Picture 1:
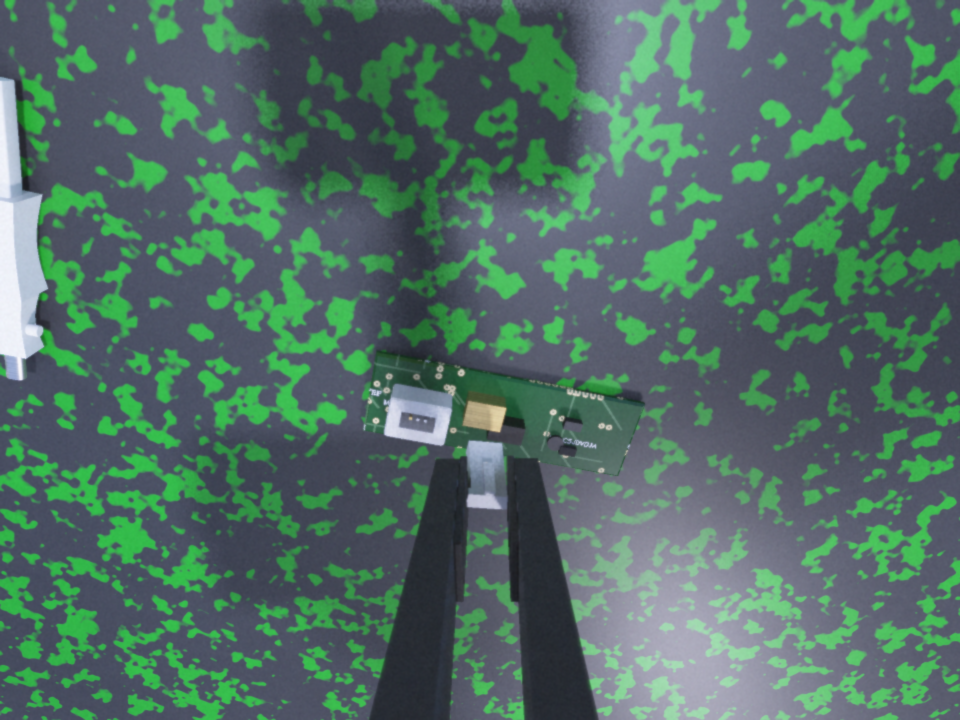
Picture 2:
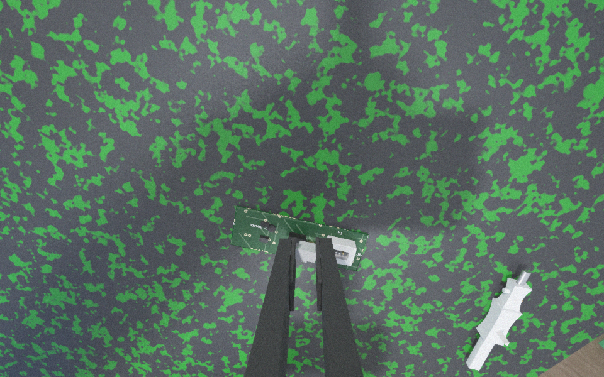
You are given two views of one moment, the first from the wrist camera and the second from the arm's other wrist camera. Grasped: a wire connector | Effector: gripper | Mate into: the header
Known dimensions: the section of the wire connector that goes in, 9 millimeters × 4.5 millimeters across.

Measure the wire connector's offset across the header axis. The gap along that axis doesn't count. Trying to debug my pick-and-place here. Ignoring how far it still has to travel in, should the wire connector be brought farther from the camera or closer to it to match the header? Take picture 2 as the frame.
Farther
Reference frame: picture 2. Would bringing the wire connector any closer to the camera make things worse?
Yes
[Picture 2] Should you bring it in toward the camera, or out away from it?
Out away from it
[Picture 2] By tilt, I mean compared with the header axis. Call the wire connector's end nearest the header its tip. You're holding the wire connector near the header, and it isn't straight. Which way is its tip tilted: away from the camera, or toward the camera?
away
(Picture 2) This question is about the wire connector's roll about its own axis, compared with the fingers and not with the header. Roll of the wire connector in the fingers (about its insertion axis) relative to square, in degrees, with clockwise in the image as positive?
11°
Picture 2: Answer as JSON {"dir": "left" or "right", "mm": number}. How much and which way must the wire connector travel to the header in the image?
{"dir": "right", "mm": 17.4}
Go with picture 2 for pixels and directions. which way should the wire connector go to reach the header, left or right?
right
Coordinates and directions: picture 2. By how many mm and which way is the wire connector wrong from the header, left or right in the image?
17.4 mm left
